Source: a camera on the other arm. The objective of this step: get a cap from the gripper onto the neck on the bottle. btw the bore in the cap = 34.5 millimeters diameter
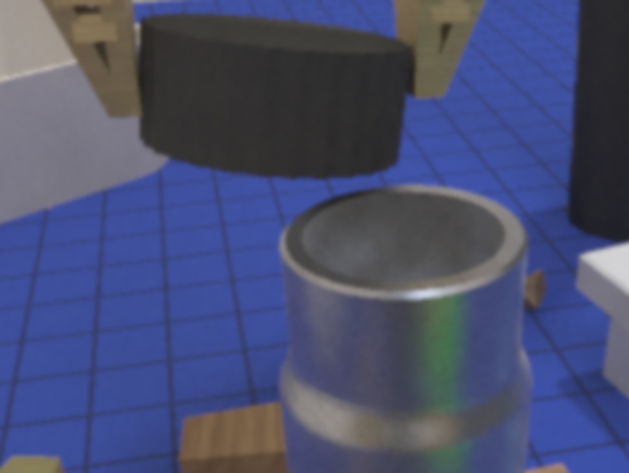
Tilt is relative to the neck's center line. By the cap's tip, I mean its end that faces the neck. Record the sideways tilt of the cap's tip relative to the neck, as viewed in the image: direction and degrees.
Left, 8°
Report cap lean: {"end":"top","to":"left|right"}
{"end":"top","to":"right"}
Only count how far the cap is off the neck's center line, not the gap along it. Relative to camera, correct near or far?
Near
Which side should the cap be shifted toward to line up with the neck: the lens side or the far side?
the lens side
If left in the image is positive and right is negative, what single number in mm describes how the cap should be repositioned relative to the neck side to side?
-18 mm
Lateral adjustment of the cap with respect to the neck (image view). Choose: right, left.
Right
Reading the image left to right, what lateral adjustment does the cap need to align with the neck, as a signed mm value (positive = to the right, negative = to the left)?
+18 mm
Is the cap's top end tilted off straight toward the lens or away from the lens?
Away from the lens, 9 degrees.
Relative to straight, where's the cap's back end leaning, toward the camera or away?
It's leaning away from the camera.
